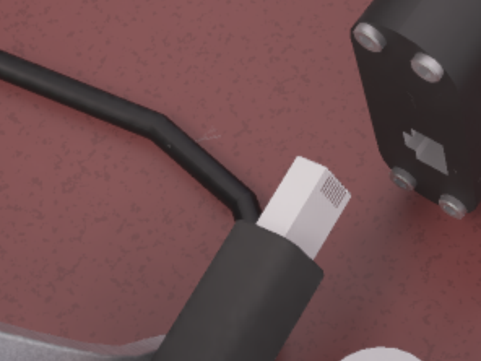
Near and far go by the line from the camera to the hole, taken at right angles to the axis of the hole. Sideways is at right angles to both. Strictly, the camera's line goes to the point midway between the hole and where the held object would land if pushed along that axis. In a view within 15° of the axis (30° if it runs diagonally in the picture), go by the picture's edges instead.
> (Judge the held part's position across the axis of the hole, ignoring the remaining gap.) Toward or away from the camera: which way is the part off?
Toward the camera
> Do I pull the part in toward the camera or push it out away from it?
Push it out away from the camera, 5.7 mm.
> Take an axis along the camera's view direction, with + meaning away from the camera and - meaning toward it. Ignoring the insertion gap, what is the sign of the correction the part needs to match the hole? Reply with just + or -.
+
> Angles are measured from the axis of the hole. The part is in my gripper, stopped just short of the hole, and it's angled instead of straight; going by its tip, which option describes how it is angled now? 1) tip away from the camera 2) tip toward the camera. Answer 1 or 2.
2
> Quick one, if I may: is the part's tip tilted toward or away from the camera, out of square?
Toward
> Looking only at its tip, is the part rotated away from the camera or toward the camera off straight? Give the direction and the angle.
Toward the camera, 6°
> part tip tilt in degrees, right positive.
-6
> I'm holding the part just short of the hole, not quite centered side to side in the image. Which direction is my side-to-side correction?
Rightward.
